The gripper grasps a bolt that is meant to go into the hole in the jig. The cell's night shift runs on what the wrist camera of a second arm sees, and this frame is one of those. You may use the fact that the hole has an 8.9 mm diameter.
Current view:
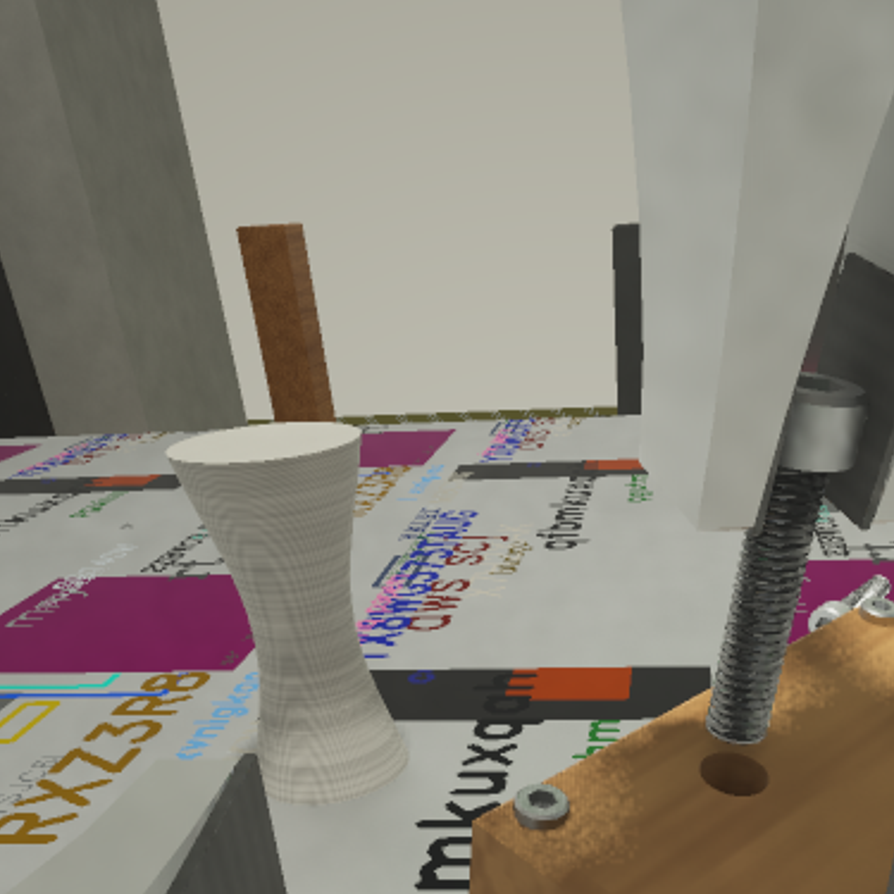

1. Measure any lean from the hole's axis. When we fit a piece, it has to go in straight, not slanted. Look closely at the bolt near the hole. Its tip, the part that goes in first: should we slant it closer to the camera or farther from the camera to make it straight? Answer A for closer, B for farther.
B
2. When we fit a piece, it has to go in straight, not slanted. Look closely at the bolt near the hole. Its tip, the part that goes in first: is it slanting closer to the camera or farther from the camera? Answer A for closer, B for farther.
A
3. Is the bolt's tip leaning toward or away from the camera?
It's leaning toward the camera.
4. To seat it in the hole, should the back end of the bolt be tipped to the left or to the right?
right
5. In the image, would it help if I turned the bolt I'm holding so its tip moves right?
No
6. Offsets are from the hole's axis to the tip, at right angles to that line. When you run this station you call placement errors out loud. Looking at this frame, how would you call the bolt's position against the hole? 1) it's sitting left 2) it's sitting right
1
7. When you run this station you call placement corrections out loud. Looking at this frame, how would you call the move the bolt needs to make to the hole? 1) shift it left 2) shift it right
2
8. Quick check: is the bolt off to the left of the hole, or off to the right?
It's off to the left.
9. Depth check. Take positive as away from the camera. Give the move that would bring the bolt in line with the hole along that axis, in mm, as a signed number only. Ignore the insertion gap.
-5.3
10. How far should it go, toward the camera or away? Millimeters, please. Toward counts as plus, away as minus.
+5.3 mm
